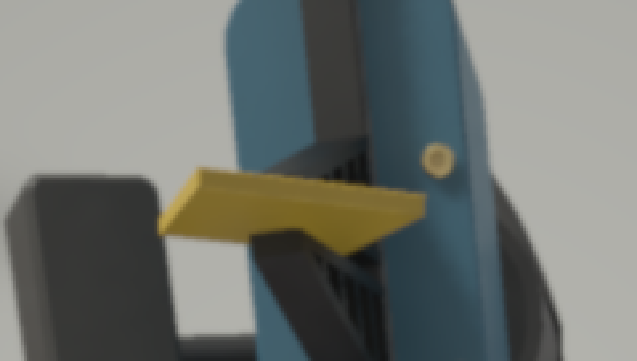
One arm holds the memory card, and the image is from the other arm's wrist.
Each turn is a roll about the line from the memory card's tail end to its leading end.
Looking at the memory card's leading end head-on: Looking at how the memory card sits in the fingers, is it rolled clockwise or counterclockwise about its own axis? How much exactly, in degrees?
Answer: clockwise, 8.1°
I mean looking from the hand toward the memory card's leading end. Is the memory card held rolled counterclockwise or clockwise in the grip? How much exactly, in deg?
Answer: counterclockwise, 8.1°
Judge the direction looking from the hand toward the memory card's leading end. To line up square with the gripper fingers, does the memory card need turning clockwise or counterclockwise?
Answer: clockwise
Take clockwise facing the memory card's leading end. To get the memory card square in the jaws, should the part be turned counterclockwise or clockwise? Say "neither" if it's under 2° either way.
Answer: counterclockwise
